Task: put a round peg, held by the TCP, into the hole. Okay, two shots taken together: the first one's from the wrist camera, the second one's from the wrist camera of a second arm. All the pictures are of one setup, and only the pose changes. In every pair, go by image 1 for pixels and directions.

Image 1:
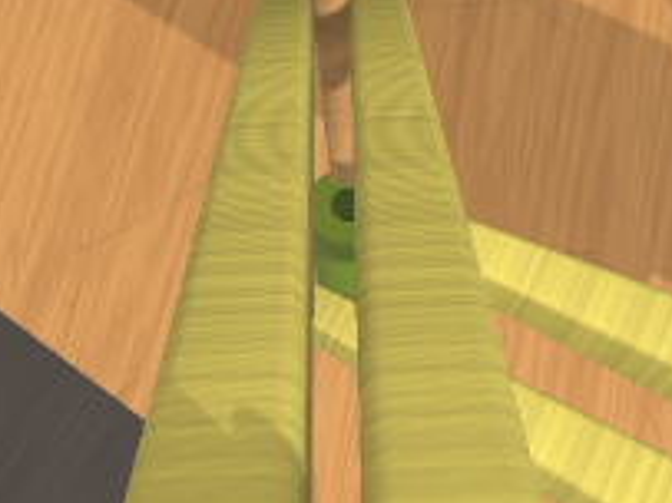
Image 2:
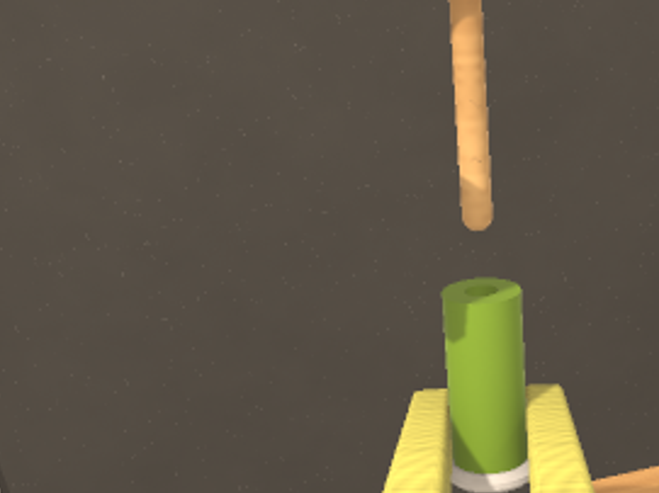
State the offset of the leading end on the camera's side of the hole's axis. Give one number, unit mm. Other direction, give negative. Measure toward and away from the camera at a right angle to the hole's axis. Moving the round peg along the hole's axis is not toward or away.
0.0
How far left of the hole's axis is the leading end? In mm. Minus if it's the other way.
0.0
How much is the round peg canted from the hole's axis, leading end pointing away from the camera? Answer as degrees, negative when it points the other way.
0.0
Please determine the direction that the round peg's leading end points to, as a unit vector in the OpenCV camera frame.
[0.05, 0.57, 0.82]

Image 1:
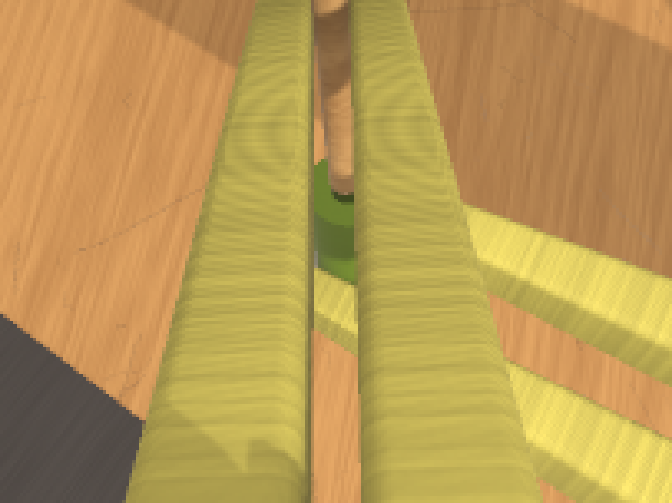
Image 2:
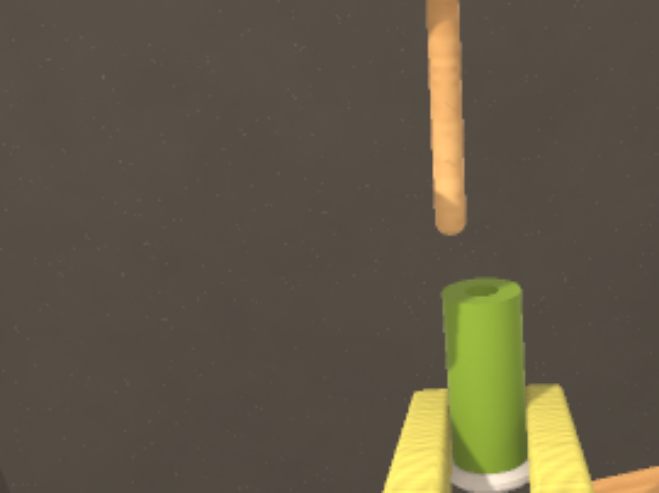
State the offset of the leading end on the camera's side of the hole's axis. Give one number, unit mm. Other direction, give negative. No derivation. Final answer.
4.1
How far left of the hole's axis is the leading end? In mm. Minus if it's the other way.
0.4
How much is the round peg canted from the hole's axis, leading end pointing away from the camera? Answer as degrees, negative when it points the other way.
-1.6
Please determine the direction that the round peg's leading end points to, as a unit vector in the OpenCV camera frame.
[0.05, 0.60, 0.80]

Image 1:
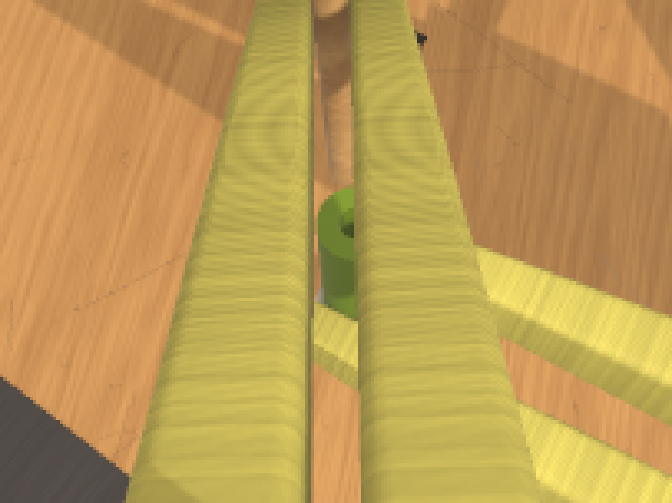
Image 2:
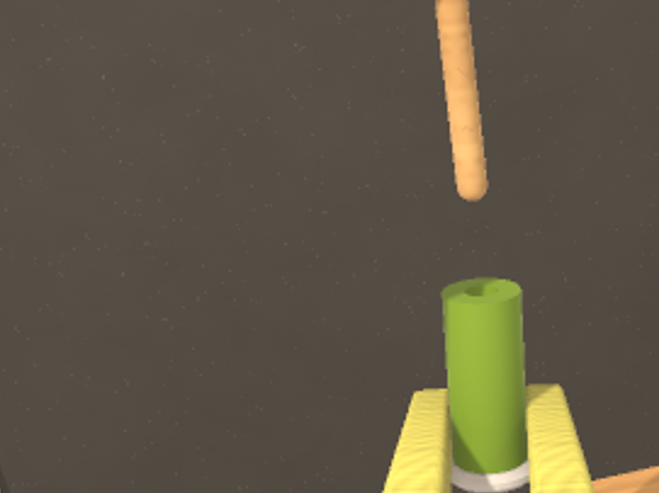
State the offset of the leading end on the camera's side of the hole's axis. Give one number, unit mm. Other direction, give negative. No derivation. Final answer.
-0.2
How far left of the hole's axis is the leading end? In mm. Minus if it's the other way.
1.2
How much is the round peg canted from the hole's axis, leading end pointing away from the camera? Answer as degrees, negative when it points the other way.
3.2
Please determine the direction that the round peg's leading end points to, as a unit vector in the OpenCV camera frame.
[0.05, 0.57, 0.82]

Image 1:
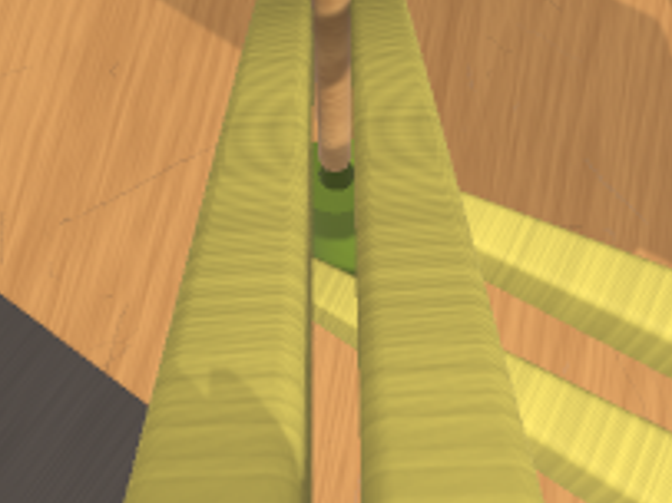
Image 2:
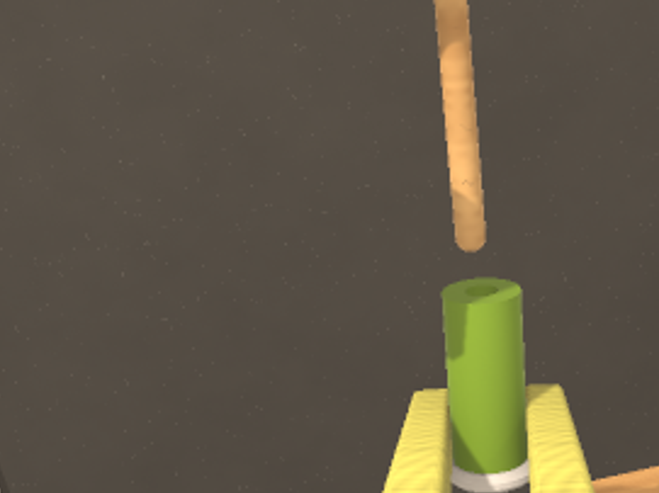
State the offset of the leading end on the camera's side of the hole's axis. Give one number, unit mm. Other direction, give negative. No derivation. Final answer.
1.1
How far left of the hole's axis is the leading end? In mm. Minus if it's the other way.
0.1
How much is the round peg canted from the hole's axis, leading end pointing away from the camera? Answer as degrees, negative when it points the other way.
2.3
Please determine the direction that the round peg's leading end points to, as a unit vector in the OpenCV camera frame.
[0.02, 0.52, 0.85]

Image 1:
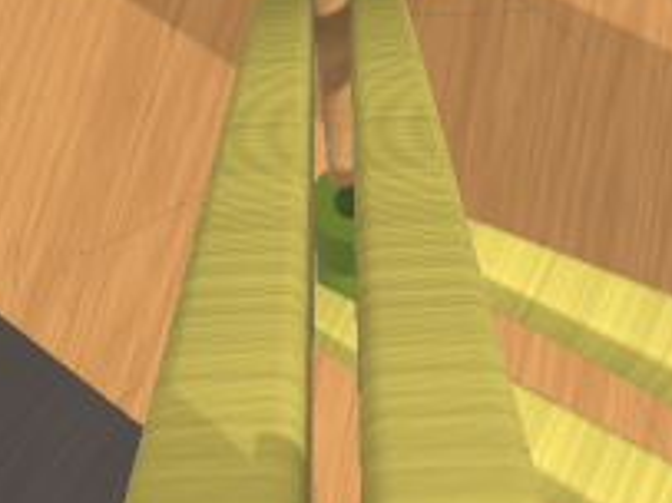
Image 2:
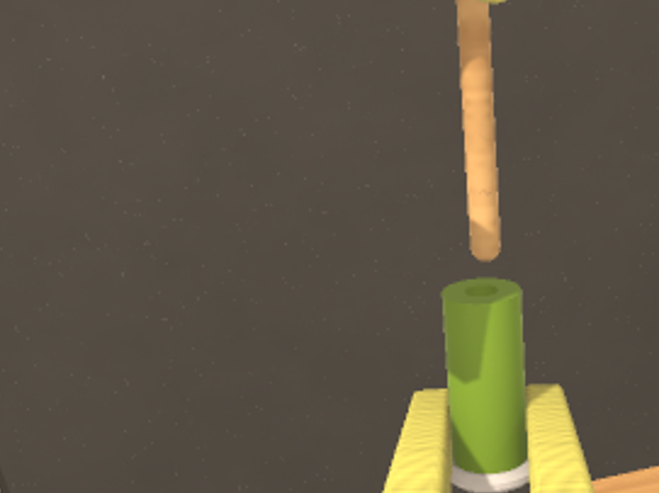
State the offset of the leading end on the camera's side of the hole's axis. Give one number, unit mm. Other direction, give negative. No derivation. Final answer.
-1.4
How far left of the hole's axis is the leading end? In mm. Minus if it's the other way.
0.6
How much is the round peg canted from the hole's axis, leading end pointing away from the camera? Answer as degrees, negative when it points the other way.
0.0
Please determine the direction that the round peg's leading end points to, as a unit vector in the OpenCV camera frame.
[0.05, 0.58, 0.82]

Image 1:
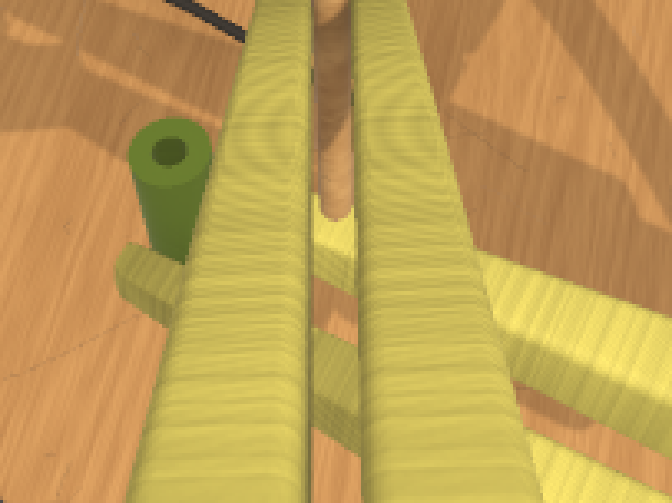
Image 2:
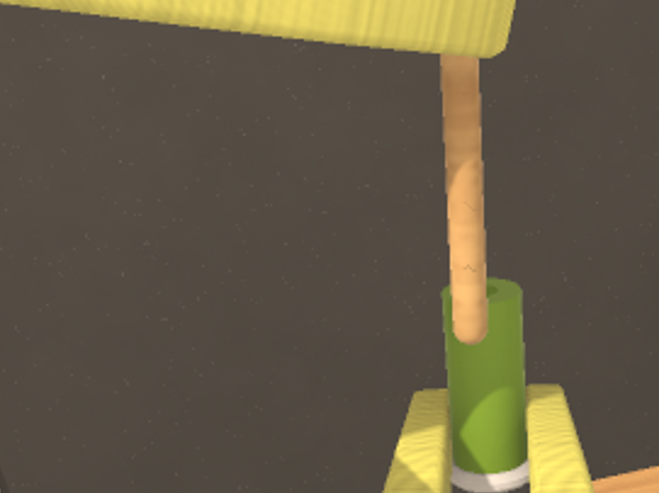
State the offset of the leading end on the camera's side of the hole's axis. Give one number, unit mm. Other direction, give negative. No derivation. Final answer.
16.1
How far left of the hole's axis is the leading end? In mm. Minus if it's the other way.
-20.3
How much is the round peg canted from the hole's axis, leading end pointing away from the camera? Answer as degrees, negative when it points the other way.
0.8
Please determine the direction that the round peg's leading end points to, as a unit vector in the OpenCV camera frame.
[0.02, 0.68, 0.73]
